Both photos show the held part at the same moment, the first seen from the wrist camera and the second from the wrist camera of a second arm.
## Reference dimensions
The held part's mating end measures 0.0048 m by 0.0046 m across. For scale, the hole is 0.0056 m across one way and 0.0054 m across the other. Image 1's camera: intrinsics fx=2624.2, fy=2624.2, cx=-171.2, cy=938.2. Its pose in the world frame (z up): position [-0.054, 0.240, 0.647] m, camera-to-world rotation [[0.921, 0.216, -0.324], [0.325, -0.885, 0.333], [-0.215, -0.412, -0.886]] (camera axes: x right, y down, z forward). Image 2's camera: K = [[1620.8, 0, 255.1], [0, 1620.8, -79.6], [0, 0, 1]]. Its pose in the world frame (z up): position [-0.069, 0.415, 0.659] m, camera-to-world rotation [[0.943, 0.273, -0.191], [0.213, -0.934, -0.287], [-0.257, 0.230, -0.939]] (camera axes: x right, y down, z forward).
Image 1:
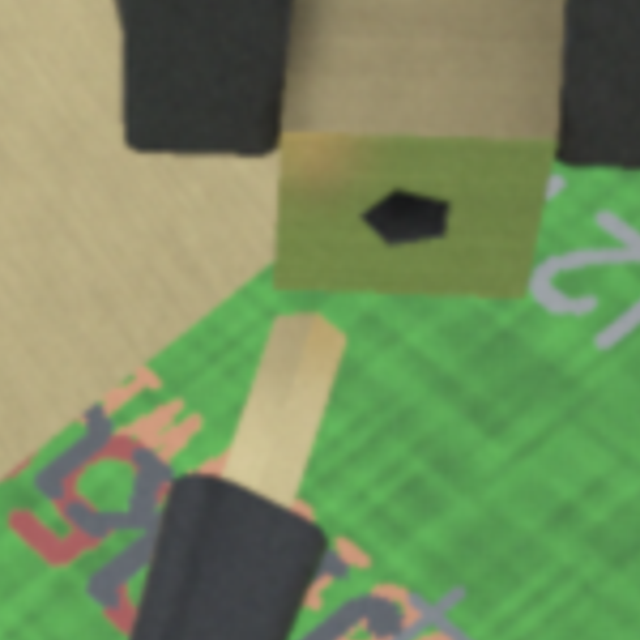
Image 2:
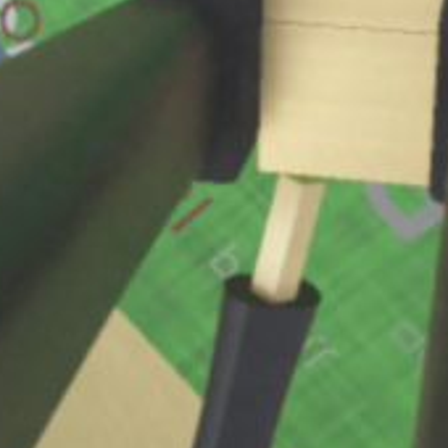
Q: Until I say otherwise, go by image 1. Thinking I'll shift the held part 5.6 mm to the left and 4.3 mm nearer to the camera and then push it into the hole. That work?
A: Not yet. That move goes the wrong way. Tilt the held part's back end 12° to the right, pivoting on its tip. Twist it 26° anticlockwise, as seen from its back end. Shift the held part 5.6 mm to the right and 4.3 mm nearer to the camera. Then push it straight in.
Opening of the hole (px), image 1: (407, 218)
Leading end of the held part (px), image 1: (310, 332)
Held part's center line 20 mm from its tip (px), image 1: (222, 593)
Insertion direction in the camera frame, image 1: [0.14, -0.93, 0.35]
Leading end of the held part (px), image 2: (303, 174)
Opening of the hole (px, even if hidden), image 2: (353, 143)
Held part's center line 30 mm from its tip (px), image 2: (241, 411)
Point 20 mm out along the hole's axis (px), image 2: (346, 320)
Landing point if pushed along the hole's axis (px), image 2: (304, 121)
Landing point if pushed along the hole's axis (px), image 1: (316, 256)
